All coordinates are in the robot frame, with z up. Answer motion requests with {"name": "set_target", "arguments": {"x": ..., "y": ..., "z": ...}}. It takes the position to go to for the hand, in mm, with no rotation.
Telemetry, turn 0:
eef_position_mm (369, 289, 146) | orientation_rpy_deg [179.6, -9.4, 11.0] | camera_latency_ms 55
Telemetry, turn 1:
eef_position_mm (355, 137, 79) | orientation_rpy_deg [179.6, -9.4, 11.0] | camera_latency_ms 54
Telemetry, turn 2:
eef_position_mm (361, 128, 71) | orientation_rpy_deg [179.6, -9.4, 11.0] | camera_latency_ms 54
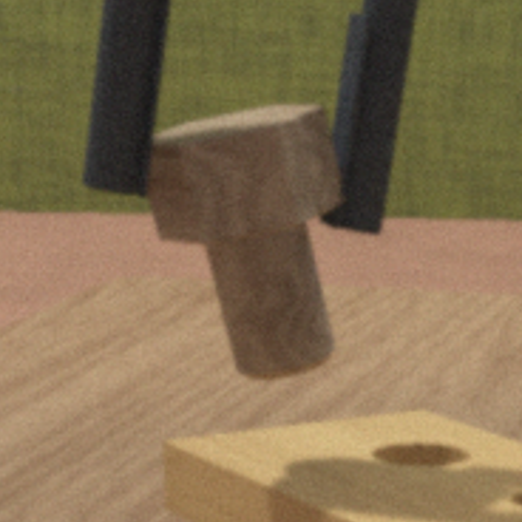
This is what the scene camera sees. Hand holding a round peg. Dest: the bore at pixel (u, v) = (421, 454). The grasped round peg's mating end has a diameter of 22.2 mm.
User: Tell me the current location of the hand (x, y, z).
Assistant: (361, 128, 71)
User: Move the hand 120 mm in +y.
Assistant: {"name": "set_target", "arguments": {"x": 361, "y": 248, "z": 71}}
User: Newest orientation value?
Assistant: [179.6, -9.4, 11.0]
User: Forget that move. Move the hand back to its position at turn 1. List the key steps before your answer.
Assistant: Now at (361, 128, 71)
Move by (-6, 9, 8)
x: 361 - 6 = 355
y: 128 + 9 = 137
z: 71 + 8 = 79
Answer: {"name": "set_target", "arguments": {"x": 355, "y": 137, "z": 79}}
